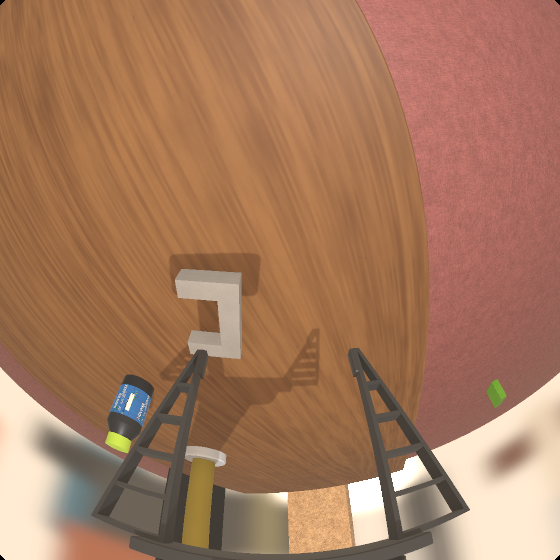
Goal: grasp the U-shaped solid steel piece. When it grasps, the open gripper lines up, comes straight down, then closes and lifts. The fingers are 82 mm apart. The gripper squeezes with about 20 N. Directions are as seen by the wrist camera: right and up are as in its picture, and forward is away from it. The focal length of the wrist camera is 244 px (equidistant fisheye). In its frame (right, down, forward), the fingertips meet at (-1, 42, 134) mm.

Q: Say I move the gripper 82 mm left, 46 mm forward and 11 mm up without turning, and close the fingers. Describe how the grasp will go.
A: A finger hits the U-shaped solid steel piece on the way in.
